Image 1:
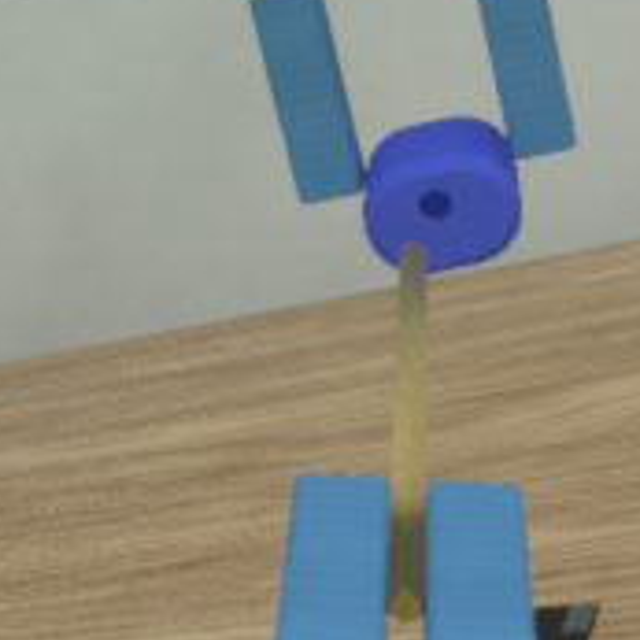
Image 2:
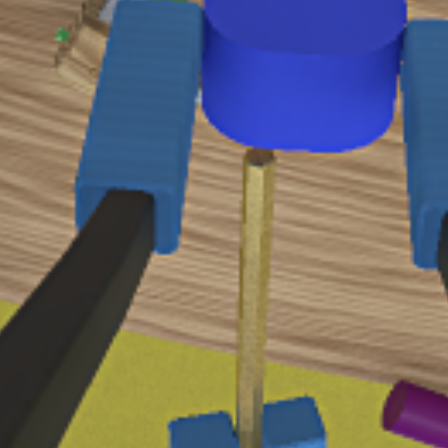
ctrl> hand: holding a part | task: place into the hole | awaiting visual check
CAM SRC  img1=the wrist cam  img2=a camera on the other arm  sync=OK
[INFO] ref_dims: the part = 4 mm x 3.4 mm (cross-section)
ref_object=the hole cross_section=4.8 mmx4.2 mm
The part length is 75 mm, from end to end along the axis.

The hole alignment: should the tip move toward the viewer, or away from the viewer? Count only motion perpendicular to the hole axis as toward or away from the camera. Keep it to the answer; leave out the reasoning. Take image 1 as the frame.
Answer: Toward
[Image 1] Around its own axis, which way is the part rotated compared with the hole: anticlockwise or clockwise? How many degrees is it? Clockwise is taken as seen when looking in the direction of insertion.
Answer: Can't tell exactly from this view: somewhere between 37° clockwise and 4° clockwise. A closer look or another angle would help.
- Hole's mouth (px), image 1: [435, 204]
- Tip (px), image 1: [414, 252]
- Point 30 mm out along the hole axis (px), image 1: [435, 306]
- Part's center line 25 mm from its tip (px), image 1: [411, 344]
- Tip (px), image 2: [260, 155]
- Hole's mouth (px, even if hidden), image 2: [293, 124]
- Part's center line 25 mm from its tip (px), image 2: [253, 288]
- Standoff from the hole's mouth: 8.1 mm
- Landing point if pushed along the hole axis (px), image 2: [262, 106]
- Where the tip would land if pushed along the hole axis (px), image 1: [414, 227]
